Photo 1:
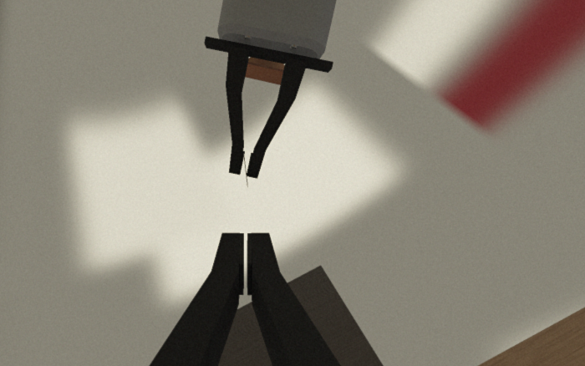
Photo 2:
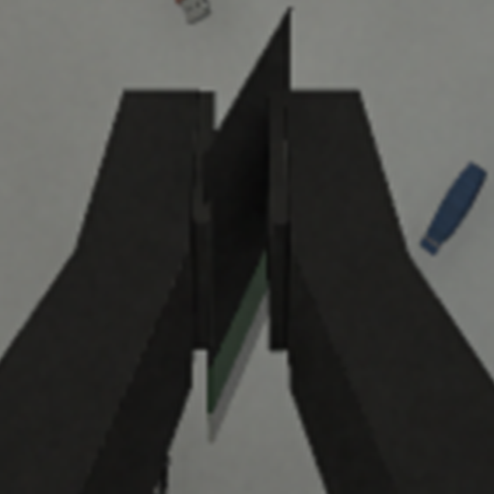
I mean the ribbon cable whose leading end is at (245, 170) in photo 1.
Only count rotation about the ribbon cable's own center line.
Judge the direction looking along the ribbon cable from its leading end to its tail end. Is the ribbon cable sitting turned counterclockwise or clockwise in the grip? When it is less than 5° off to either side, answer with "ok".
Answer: counterclockwise
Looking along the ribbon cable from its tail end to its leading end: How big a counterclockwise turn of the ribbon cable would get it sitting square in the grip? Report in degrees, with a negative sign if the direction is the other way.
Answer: 18.5
